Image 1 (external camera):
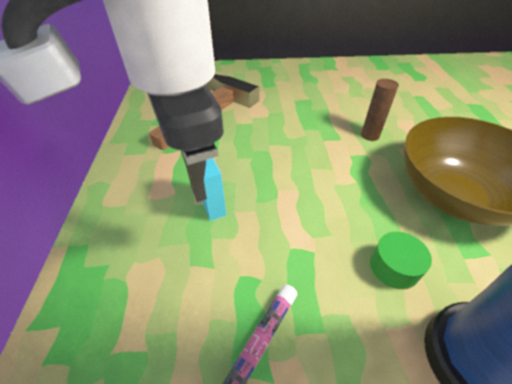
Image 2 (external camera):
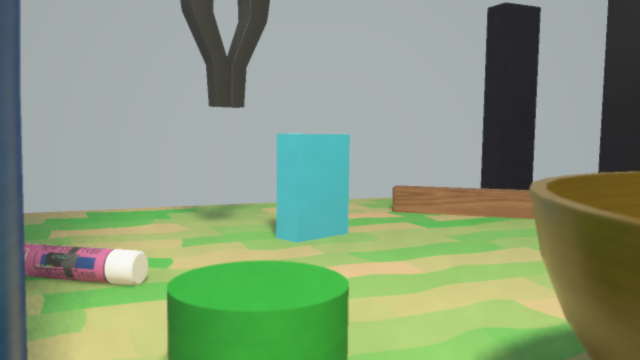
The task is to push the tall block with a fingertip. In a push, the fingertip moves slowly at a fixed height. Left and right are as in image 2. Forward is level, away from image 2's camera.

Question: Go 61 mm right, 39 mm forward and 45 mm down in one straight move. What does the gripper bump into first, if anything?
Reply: The tall block
